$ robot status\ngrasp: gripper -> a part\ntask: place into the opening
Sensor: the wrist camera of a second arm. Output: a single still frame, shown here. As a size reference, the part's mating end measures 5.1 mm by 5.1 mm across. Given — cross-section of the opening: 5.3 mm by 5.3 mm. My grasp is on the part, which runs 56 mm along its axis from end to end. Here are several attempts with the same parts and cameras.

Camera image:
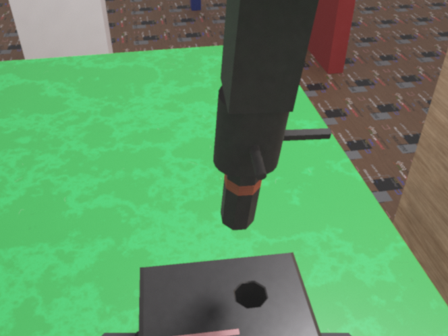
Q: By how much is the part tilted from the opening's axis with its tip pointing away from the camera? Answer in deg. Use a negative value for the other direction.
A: 9.7
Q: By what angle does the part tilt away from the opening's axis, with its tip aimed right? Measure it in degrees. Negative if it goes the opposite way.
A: -4.7
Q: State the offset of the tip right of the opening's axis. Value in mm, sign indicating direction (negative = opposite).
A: -2.8
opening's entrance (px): (250, 294)

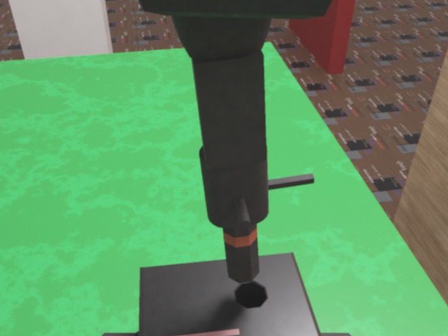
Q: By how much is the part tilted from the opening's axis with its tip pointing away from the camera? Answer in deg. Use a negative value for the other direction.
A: 1.5
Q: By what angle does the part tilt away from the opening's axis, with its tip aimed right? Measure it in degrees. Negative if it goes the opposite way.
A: 4.5
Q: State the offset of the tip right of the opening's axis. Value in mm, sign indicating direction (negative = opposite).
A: -1.5
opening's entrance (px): (250, 294)

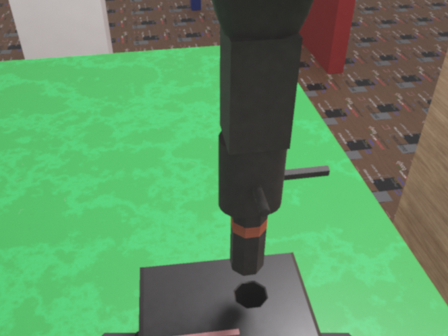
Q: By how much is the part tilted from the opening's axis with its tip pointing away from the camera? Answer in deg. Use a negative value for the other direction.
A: 1.1
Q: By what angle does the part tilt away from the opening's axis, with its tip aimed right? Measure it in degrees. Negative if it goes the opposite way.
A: -0.5
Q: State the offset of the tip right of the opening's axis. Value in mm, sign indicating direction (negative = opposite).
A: -1.0
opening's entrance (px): (250, 294)

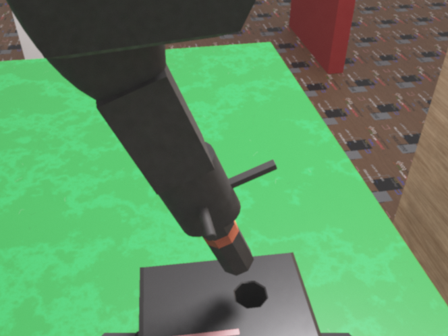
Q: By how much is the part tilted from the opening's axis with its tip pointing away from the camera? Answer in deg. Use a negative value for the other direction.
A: 12.2
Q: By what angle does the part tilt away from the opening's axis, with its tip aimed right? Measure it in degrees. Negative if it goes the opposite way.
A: 17.8
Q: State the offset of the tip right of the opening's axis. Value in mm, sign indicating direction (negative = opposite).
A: -2.3
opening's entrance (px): (250, 294)

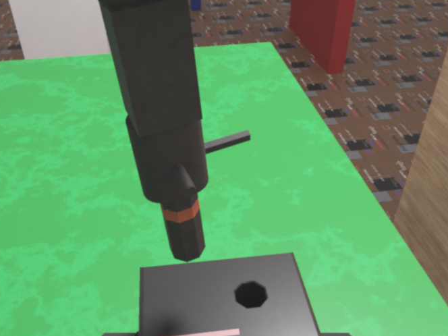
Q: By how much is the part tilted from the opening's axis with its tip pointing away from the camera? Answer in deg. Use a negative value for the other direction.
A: 2.7
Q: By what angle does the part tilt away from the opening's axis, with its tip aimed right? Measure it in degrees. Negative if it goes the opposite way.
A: 4.4
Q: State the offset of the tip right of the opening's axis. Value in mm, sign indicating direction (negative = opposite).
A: -10.2
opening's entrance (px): (250, 294)

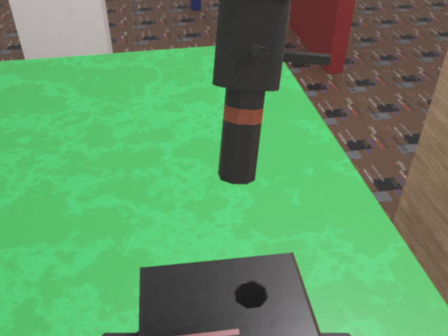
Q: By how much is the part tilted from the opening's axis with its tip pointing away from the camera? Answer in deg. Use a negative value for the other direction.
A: -18.0
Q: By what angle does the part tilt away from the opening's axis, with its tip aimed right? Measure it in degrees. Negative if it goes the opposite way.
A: -4.0
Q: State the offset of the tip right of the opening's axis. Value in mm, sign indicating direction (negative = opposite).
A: -3.0
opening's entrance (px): (250, 294)

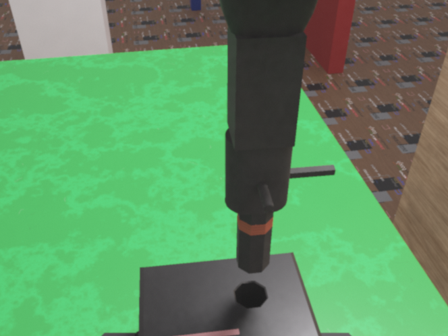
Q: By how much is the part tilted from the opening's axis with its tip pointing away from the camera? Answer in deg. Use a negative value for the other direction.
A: 0.0
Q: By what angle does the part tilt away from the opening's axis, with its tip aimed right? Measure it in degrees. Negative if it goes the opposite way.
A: 0.0
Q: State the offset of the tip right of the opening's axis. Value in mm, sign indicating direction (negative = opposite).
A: 0.0
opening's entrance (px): (250, 294)
